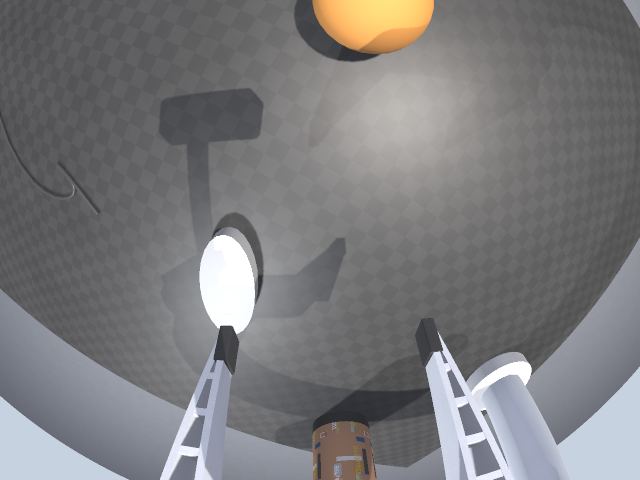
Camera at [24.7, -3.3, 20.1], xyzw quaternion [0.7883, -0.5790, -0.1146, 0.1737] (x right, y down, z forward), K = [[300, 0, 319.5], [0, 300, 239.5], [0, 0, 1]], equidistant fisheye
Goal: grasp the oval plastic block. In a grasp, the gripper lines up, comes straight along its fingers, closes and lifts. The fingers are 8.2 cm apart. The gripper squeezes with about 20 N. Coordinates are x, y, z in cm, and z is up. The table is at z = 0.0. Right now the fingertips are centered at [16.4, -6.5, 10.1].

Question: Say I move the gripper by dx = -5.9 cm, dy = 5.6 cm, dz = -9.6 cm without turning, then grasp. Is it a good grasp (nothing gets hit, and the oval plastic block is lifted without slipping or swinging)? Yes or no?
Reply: Yes
